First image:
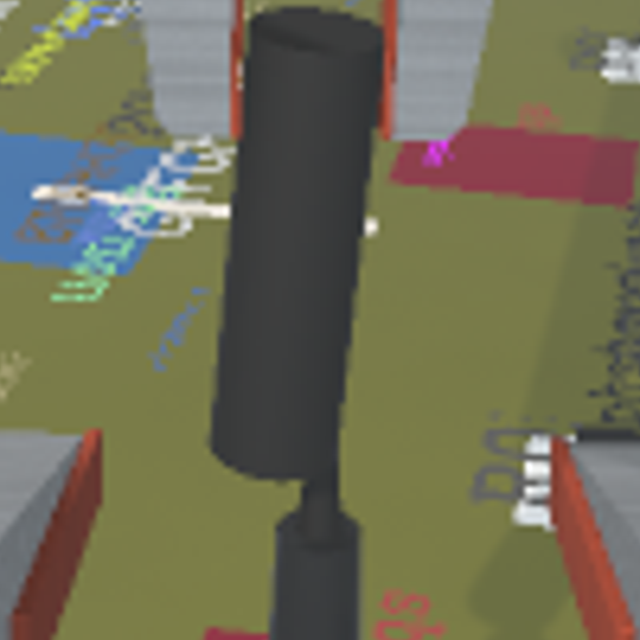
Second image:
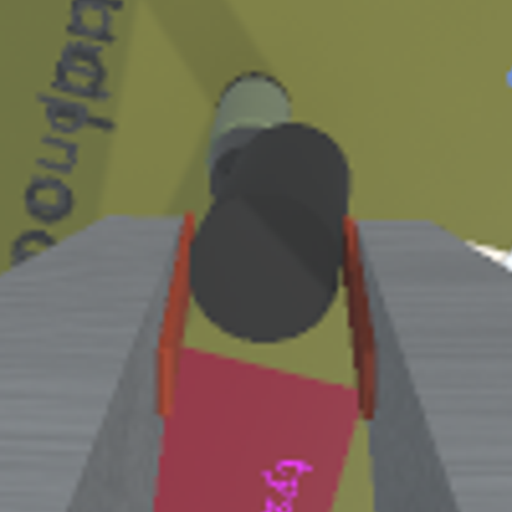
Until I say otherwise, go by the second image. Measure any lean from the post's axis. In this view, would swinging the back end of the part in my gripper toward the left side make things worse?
Yes

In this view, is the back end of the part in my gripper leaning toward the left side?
Yes

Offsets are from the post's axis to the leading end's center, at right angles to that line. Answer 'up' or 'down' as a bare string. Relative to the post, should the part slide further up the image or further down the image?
down

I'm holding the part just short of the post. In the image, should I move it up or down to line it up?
down

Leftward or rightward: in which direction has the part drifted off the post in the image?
Rightward
